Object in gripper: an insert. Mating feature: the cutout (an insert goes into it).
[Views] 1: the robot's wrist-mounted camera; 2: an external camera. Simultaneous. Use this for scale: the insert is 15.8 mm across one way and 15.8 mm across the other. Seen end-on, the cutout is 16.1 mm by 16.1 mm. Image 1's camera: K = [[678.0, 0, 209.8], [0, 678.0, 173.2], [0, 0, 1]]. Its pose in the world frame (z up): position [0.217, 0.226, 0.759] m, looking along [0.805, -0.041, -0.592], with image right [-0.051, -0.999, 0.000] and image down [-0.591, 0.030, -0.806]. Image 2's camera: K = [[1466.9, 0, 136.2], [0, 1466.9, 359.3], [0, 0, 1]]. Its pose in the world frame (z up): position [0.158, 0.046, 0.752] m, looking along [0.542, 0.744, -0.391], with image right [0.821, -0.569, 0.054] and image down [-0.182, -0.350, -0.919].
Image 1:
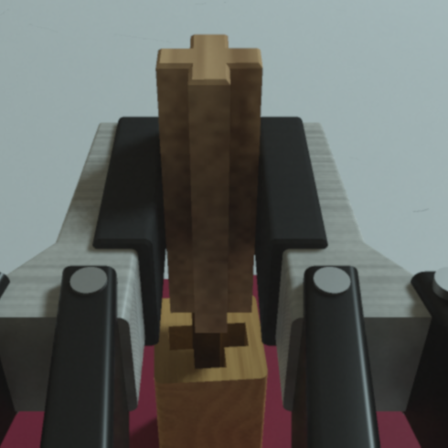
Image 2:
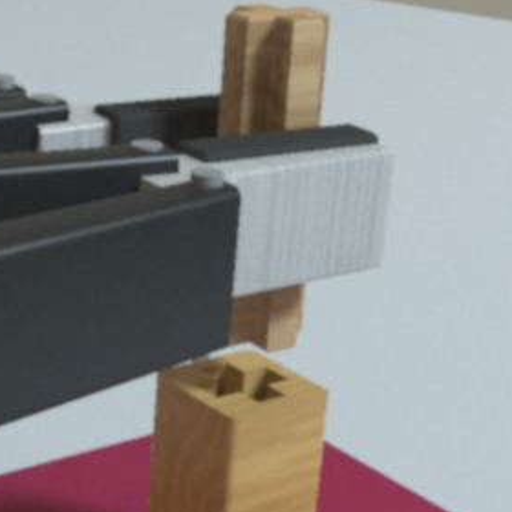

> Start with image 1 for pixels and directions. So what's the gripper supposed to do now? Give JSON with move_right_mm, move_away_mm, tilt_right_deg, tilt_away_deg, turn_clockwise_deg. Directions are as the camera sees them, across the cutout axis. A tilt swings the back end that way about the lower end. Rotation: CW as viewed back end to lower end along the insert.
{"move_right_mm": -0.6, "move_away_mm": -0.9, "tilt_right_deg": 0, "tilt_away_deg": 1, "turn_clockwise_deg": -4}

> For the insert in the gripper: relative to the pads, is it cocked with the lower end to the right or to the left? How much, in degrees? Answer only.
0 degrees

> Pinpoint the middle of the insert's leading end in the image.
(211, 303)

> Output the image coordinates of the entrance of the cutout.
(208, 336)

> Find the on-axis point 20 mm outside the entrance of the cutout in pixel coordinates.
(207, 265)

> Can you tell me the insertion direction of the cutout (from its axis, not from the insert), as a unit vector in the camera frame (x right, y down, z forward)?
[0.00, 0.81, 0.59]

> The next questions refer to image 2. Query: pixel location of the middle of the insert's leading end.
(253, 335)

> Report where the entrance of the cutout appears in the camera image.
(242, 382)

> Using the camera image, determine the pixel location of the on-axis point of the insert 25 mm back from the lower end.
(264, 193)

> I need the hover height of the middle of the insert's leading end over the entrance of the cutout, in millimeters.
9

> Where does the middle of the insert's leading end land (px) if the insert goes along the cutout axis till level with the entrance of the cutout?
(248, 382)

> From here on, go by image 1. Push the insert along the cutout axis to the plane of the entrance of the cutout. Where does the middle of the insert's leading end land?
(211, 332)

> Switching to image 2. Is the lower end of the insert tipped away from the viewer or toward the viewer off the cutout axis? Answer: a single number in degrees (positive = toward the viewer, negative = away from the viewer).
0

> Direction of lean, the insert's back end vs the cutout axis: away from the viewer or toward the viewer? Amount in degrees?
0 degrees
